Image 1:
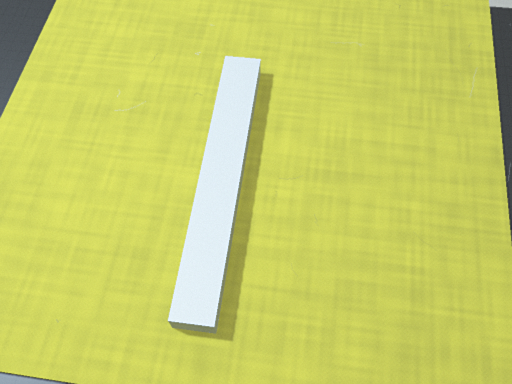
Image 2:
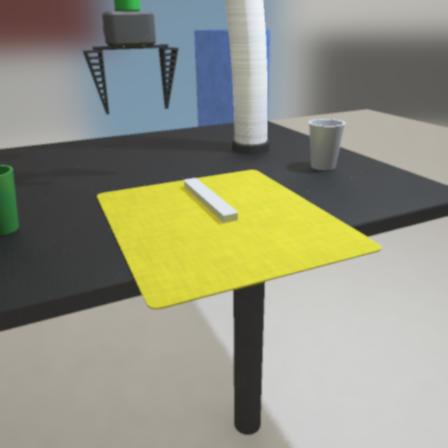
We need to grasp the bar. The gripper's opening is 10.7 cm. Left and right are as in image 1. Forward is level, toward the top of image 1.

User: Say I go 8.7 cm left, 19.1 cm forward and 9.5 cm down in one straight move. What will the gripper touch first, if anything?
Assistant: Nothing
